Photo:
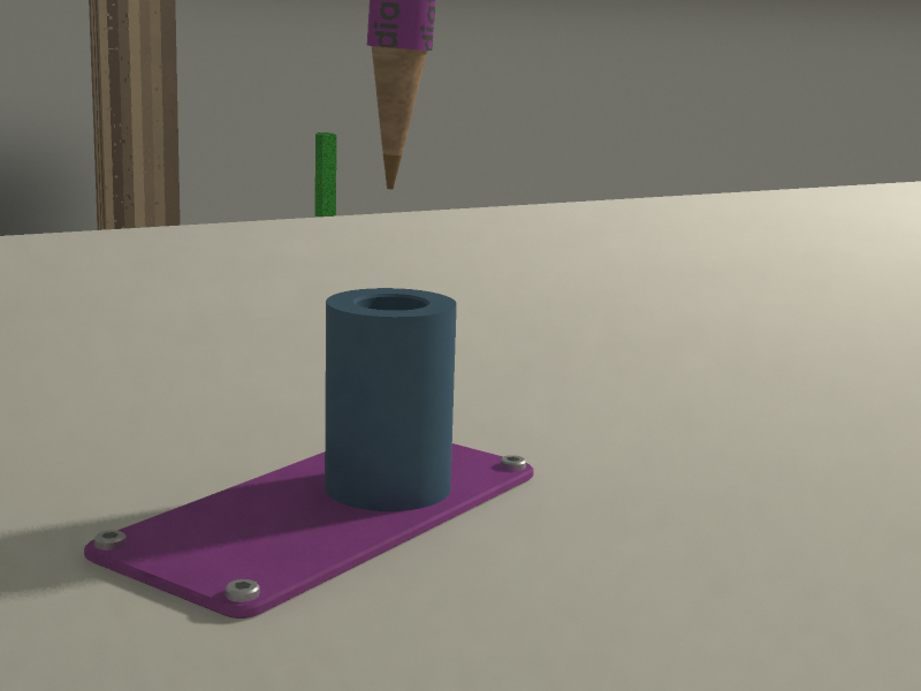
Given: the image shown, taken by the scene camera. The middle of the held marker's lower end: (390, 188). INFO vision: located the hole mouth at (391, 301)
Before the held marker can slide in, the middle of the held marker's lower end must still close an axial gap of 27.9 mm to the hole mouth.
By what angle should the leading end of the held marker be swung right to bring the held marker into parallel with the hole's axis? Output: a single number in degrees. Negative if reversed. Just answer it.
3
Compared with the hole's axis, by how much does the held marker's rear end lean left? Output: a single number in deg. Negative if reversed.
-3
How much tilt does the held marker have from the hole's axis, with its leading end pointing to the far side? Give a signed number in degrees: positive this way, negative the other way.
-1
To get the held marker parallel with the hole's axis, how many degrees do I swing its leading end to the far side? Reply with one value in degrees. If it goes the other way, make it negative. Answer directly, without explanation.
1
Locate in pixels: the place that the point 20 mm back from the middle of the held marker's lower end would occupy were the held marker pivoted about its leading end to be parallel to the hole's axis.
(391, 102)
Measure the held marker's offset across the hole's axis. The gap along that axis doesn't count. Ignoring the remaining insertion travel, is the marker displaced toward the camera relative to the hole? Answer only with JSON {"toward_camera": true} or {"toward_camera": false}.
{"toward_camera": true}
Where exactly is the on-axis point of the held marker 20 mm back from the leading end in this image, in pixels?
(395, 102)
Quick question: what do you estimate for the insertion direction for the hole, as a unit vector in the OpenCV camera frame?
[-0.03, 0.97, 0.25]
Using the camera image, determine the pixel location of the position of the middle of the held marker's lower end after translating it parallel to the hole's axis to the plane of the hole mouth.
(387, 305)
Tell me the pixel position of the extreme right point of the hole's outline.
(426, 302)
